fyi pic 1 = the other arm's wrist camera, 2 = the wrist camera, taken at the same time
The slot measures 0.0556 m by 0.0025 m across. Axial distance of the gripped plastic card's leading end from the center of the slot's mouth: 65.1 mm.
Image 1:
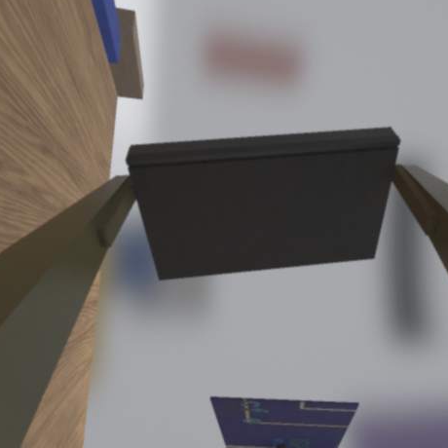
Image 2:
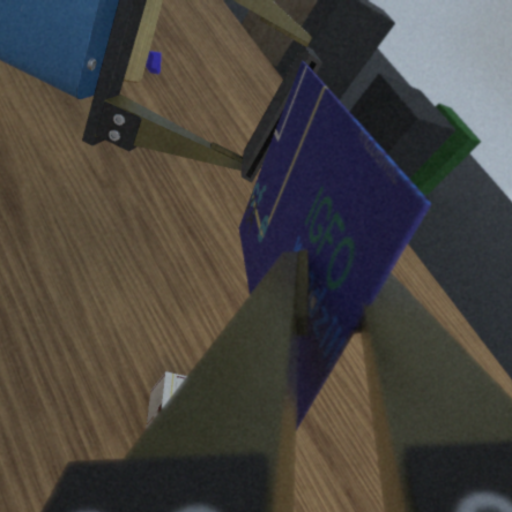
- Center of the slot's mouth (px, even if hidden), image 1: [268, 261]
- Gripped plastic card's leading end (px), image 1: [284, 400]
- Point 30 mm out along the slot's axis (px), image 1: [269, 325]
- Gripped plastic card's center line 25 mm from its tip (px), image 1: [282, 420]
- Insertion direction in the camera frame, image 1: [-0.01, -0.79, -0.62]
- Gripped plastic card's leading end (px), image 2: [268, 152]
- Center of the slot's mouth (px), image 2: [279, 122]
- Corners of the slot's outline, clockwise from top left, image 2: [311, 60], [316, 64], [250, 178], [245, 175]
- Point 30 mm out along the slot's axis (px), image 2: [281, 143]
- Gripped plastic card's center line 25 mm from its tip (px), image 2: [281, 187]
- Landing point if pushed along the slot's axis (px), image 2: [266, 103]
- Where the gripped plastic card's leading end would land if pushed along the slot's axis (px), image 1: [287, 283]
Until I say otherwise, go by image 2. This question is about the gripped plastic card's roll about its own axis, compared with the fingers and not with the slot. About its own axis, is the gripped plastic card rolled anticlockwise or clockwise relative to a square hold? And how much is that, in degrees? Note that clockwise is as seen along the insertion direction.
27° clockwise
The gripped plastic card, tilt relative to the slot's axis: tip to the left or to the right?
Left
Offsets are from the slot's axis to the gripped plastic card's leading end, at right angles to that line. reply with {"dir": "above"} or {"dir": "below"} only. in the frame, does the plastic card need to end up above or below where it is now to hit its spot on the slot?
{"dir": "below"}
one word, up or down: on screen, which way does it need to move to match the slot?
down
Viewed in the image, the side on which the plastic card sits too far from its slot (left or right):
Left
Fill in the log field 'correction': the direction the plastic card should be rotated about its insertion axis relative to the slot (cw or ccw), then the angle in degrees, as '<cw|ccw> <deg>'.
cw 9
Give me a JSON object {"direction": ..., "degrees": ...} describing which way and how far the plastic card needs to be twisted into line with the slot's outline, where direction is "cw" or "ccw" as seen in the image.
{"direction": "cw", "degrees": 9}
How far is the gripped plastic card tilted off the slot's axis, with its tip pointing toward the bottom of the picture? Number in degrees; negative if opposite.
-4
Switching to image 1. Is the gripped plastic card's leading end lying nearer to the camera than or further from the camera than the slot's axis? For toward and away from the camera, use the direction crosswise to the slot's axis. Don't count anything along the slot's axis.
Nearer
